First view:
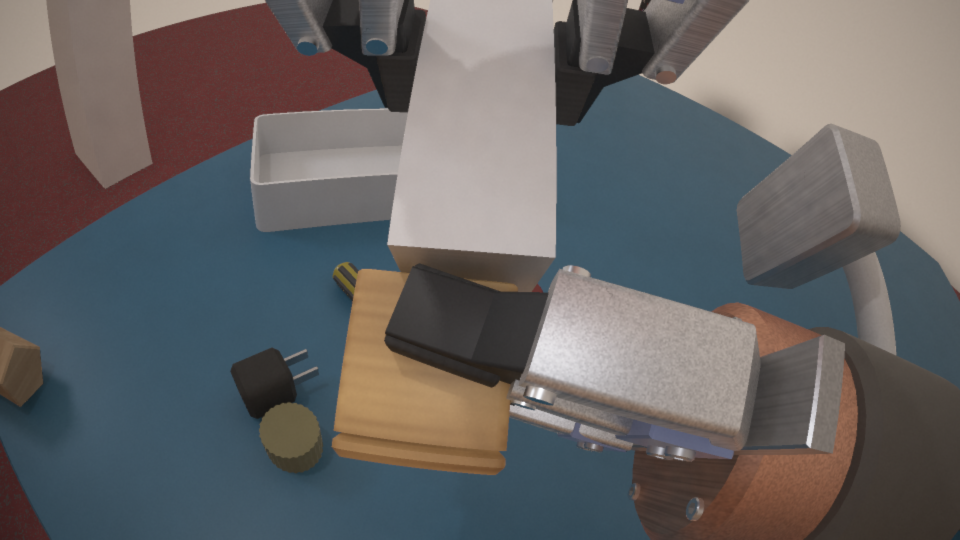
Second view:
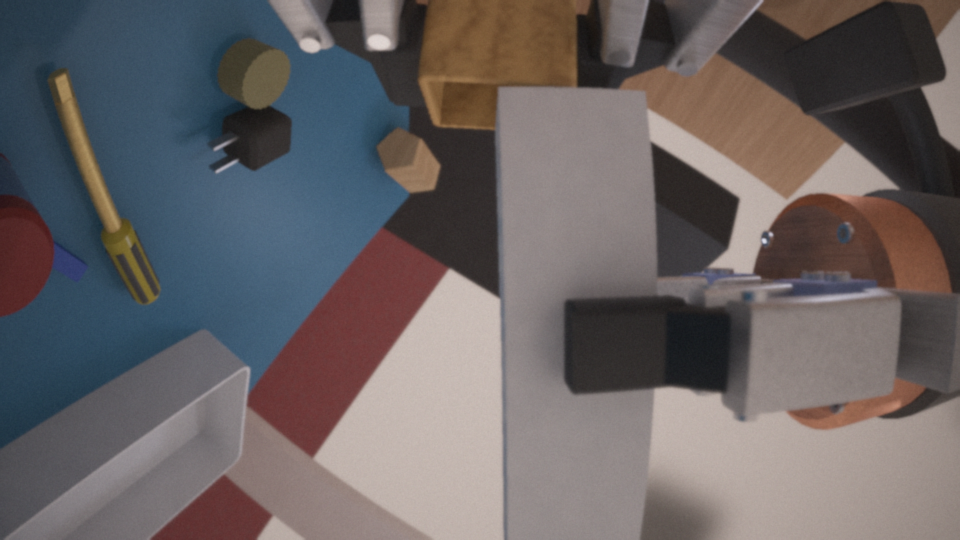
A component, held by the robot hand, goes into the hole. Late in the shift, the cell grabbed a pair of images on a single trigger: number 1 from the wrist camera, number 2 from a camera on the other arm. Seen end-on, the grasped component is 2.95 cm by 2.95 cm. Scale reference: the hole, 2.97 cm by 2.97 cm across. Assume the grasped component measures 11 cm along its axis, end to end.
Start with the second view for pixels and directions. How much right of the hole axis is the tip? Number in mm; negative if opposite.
15.4
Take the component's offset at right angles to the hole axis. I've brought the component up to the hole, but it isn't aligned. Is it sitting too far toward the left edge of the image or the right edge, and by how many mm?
The right edge, 15.4 mm
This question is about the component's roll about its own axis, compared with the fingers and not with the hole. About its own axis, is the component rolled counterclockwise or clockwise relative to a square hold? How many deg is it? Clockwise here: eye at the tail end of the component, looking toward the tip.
0°
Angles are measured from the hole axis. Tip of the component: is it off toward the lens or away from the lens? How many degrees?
Toward the lens, 2°
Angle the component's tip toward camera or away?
away
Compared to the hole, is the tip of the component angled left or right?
Left.
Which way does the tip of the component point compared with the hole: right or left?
Left
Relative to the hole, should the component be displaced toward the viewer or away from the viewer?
Away from the viewer
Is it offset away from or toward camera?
Toward
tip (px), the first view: (469, 272)
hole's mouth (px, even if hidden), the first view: (439, 299)
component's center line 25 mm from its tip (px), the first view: (478, 165)
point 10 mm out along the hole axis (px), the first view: (444, 259)
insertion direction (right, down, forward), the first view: [-0.09, 0.93, -0.35]
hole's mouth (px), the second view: (495, 108)
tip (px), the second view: (561, 111)
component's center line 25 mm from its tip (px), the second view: (567, 220)
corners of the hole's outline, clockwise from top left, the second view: (425, 81), (568, 90), (548, 132), (439, 125)
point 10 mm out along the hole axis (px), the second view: (493, 148)
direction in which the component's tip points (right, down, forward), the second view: [-0.02, -1.00, -0.02]
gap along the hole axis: 1.8 mm
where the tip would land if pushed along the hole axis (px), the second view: (562, 104)
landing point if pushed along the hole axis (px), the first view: (468, 281)
